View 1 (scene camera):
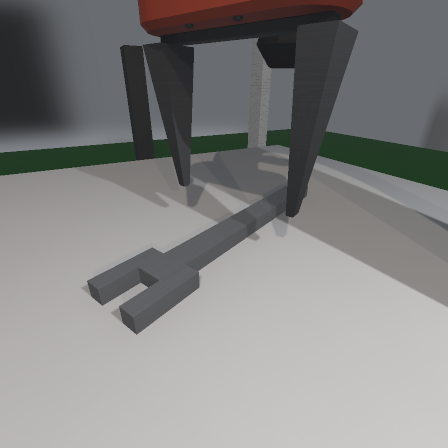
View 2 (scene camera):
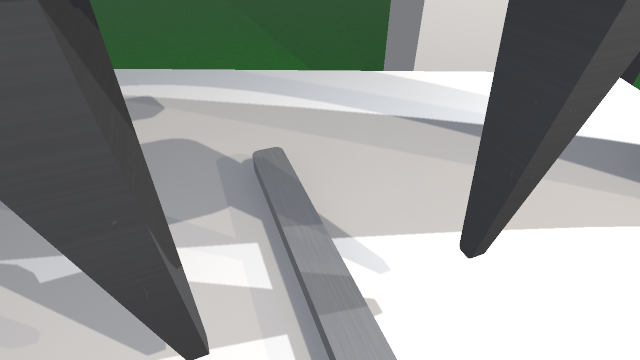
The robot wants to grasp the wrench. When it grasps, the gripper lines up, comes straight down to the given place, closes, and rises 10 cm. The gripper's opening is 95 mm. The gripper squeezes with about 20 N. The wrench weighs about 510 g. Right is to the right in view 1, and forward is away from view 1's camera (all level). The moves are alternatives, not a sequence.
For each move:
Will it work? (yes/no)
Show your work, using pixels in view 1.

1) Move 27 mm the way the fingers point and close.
Open fingertips: [188, 214] and [283, 248]
Their height above the table: 7 mm
Way in: clear.
The fingers overlap it by 5 mm from their tips.
Width at the pads: 19 mm
Once gripped, the pads press on it head-on.
Weight: about 510 g
Center of mass: [232, 230], 0 mm horizontally from the middle of where it's gripped
The pads can hold that.
Answer: yes

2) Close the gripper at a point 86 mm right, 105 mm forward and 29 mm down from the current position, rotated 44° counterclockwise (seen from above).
Open fingertips: [262, 190] and [340, 187]
Their height above the table: 4 mm
Way in: clear.
The fingers overlap it by 7 mm from their tips.
They only catch its edge, so the first finger pushes it aside.
Answer: no

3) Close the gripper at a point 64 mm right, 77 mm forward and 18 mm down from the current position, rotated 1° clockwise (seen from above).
Open fingertips: [251, 179] and [335, 198]
Their height above the table: 16 mm
Way in: clear.
Between the pads: nothing. They close 4 mm short of it.
Answer: no
